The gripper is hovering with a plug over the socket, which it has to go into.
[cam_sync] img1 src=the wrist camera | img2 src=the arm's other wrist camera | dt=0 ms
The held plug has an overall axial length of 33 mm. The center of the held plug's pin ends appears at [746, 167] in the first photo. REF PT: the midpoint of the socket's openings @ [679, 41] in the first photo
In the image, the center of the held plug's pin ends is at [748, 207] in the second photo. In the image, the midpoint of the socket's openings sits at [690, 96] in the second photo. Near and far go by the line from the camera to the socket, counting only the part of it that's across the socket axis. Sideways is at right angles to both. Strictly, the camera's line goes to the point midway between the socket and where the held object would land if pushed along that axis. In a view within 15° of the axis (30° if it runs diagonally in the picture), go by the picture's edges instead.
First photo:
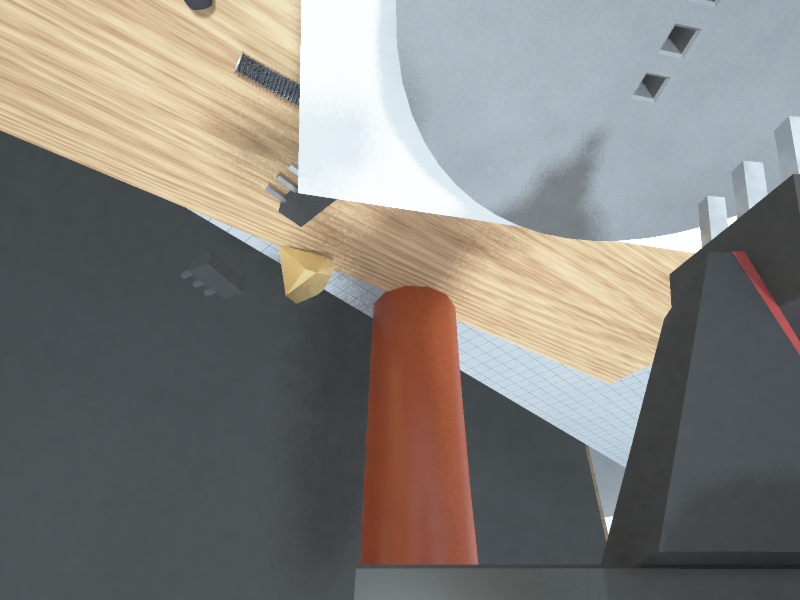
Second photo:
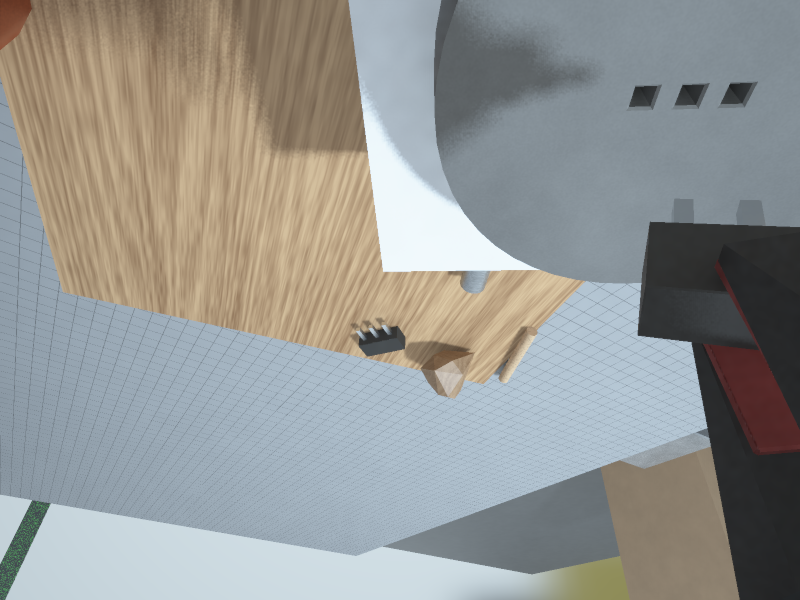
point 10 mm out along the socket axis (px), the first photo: [693, 61]
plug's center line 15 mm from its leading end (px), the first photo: [756, 237]
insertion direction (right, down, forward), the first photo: [0.01, -0.79, 0.61]
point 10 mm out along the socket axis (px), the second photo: [703, 116]
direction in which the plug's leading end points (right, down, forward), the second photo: [0.35, -0.70, 0.62]
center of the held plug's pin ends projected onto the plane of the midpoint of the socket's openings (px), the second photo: [678, 96]
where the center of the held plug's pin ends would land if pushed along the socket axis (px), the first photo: [671, 53]
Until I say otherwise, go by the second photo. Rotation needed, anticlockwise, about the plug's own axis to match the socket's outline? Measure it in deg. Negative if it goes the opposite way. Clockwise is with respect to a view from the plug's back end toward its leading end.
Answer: -11
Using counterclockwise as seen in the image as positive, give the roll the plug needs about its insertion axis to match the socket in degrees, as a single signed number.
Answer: -11
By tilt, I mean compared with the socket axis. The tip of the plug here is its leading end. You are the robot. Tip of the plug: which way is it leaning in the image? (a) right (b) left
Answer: a
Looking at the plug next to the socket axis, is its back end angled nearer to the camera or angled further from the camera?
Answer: nearer
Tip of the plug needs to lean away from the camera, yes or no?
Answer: No
